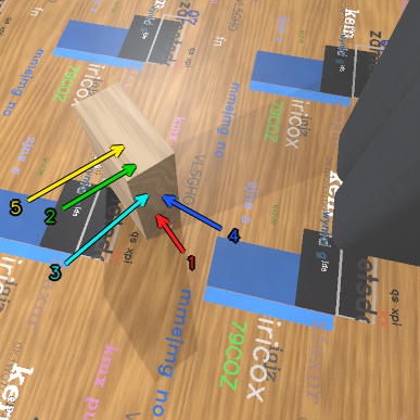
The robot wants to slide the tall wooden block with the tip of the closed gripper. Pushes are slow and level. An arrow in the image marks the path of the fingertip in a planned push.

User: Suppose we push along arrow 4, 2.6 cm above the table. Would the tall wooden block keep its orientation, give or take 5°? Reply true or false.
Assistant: true
